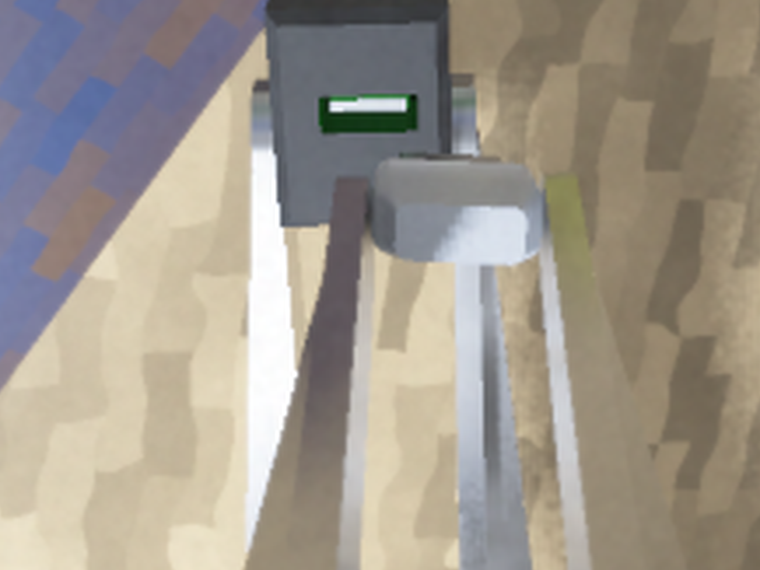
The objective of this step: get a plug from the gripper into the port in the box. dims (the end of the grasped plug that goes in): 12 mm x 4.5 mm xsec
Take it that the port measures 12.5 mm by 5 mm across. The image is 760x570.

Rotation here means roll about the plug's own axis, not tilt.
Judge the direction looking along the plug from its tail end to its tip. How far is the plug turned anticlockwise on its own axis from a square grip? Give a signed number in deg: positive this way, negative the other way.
-4
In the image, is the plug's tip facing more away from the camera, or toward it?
Away
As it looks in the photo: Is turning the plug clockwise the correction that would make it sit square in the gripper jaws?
No
